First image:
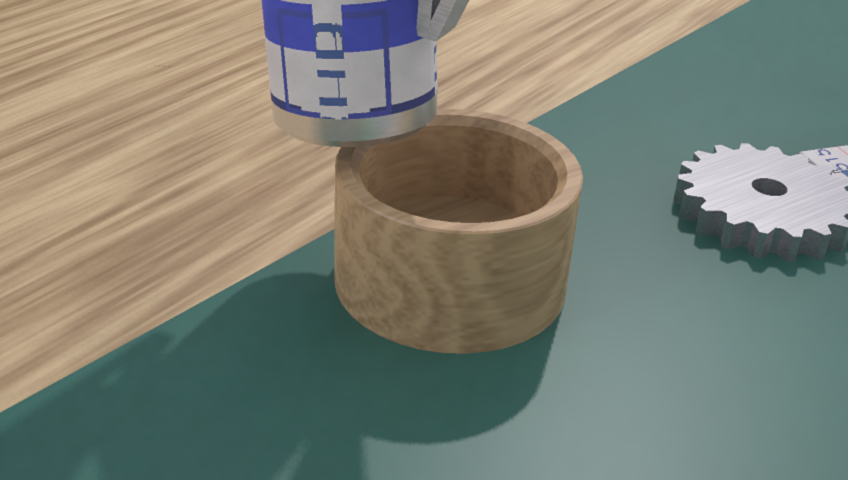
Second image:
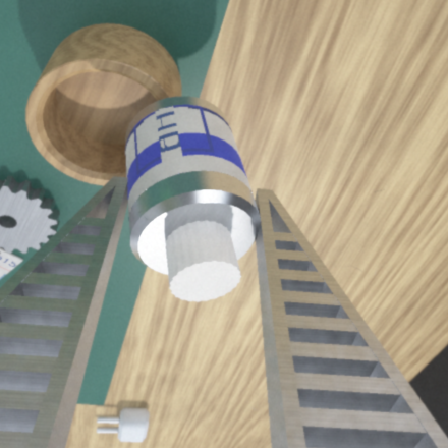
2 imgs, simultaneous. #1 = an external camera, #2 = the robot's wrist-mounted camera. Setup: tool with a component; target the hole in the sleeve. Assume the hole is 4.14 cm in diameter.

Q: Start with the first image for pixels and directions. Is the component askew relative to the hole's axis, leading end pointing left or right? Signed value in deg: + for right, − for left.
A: +5
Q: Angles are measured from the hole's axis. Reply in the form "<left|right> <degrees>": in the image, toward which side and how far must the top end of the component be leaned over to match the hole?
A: right 5
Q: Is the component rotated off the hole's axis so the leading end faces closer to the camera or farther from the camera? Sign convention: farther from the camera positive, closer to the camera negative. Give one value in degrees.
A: -7
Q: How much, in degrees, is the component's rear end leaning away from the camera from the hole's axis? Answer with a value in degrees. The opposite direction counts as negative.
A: +7
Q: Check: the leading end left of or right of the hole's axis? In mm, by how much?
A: 22.0 mm left
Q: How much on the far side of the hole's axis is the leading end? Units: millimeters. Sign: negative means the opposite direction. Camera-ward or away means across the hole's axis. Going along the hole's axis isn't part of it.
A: +11.0
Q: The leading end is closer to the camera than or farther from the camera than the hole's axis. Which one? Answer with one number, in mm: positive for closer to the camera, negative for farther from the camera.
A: -11.0
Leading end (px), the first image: (356, 120)
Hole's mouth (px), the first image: (459, 164)
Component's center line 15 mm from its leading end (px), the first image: (352, 52)
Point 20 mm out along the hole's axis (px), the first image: (465, 76)
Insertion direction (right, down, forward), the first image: [-0.05, 0.83, 0.55]
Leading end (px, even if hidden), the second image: (178, 136)
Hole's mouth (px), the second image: (105, 129)
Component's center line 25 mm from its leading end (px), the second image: (188, 189)
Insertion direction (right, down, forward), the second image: [-0.06, -0.61, 0.79]
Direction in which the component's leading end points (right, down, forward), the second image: [-0.18, -0.67, 0.72]
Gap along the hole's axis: 3.4 mm
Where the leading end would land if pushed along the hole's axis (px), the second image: (178, 130)
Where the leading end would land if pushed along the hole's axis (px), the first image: (356, 134)
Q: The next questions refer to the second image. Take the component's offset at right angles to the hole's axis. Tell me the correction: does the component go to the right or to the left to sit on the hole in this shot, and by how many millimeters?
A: To the left, 24.3 millimeters
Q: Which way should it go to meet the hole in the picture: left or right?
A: Left
